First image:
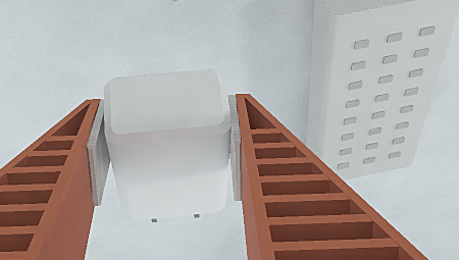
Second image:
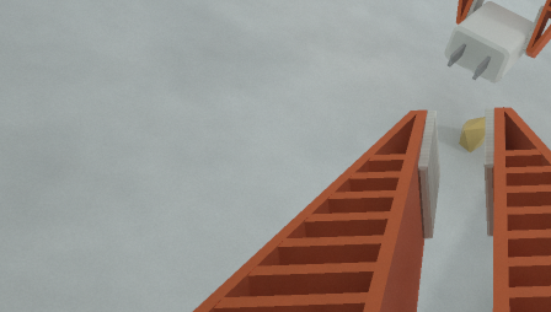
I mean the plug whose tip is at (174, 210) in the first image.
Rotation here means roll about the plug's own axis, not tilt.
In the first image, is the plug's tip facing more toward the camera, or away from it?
away
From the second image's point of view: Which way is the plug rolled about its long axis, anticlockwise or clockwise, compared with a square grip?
clockwise
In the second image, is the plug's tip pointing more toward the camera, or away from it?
toward
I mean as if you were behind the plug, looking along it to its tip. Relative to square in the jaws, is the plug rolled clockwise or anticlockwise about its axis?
anticlockwise
